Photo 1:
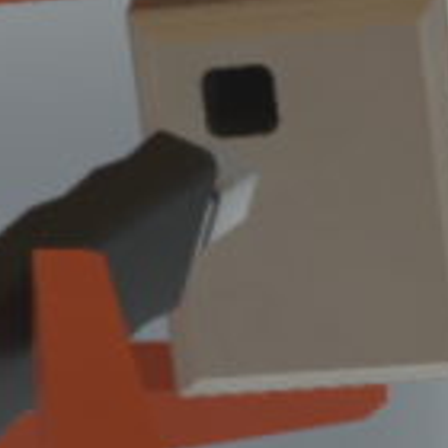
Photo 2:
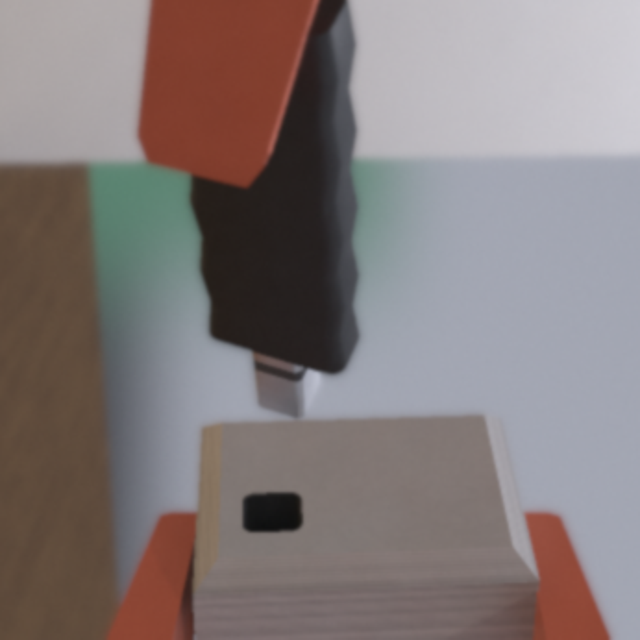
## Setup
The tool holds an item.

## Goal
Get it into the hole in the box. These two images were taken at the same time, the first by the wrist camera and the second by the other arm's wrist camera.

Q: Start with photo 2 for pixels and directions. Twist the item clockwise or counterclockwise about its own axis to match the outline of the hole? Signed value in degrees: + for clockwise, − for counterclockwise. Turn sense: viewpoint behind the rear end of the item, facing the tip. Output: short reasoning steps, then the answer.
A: Across its tip, its midline runs from (264, 386) to (313, 401)
Matched to the hole, that would run from (262, 395) to (314, 392)
So it's rolled about 24° clockwise
Answer: -24
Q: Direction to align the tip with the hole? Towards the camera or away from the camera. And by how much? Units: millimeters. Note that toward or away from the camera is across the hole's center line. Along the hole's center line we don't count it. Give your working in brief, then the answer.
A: Photo 2: tip at (288, 394), hole at (272, 512)
Photo 1: tip at (224, 181), hole at (239, 101)
Let g be the gap along the axis, d the offset away from photo 2's camera, and s the offset to the right in photo 2
s ≈ 1.4 mm
In photo 2 it looks 9.0 mm out along the axis: 0.76 g + 0.65 d = 9.0
In photo 1 it looks 0.3 mm across the axis (right is positive): 0.93 d + 0.35 s = 0.3
Solving: g = 12.0 mm, d = -0.2 mm
Answer: 0.2 mm away
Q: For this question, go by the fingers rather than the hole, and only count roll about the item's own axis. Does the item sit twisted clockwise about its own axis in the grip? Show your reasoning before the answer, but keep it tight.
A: Across its tip, its midline runs from (264, 386) to (313, 401)
Square in the fingers, that would run from (262, 392) to (314, 395)
So it's rolled about 16° clockwise
Answer: Yes
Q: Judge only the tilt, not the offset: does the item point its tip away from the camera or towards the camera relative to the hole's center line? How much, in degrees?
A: 21° away
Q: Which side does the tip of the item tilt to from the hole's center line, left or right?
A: Right
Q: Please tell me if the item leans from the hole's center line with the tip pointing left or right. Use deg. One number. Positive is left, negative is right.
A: -2
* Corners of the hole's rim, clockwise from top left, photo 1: (201, 71), (270, 64), (278, 132), (209, 137)
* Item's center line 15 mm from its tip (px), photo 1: (111, 257)
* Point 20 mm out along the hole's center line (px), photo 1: (213, 201)
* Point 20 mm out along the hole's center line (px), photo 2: (269, 308)
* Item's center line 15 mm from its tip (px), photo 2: (279, 278)
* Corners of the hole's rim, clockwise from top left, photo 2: (244, 494), (300, 492), (301, 530), (243, 532)
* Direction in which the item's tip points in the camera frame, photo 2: [-0.02, 0.65, 0.76]
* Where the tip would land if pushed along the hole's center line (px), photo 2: (289, 513)
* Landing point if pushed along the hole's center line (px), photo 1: (239, 122)
